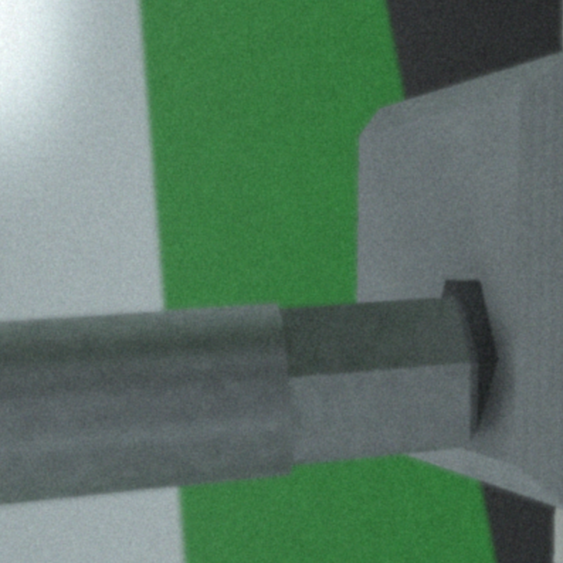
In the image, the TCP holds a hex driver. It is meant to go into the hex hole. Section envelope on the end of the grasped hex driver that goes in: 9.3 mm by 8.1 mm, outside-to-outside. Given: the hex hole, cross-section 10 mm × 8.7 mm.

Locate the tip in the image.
x=463, y=373

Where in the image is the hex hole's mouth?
x=461, y=353

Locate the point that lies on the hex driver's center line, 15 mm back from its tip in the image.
x=186, y=397

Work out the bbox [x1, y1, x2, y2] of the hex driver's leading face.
[449, 308, 477, 437]

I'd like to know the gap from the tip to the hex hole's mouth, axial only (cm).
0.10

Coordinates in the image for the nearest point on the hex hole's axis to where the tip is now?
x=445, y=353

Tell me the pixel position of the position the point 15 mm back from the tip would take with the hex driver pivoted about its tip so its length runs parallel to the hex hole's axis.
x=192, y=379

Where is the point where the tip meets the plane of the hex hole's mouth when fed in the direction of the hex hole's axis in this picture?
x=479, y=373

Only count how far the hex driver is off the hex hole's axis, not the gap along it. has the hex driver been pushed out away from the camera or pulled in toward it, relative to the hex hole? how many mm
pulled in toward the camera, 2.5 mm

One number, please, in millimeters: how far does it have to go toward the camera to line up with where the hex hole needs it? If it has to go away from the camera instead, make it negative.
-2.5 mm

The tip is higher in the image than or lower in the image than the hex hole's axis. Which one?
Lower

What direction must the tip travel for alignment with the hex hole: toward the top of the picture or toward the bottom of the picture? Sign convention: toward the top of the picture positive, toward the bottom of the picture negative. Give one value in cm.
0.12

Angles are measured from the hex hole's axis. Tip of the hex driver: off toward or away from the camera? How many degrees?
Toward, 12.0°

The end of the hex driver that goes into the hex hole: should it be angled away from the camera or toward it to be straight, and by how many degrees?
Away from the camera, 12.0°

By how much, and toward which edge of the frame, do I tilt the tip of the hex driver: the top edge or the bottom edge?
3.7° toward the bottom edge

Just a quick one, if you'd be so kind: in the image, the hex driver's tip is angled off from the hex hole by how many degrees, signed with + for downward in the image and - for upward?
-3.7°

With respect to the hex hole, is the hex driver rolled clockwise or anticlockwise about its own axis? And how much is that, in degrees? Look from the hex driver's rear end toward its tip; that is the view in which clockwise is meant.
12.5° anticlockwise
